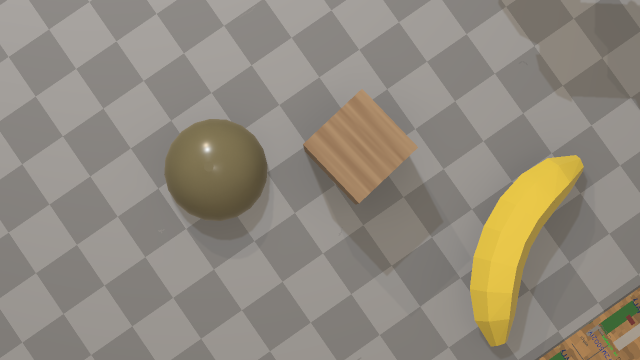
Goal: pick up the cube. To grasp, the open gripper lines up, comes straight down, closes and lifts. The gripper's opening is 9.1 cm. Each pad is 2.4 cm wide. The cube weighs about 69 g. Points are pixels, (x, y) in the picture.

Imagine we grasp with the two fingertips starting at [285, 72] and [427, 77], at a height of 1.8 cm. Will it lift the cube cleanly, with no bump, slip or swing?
No
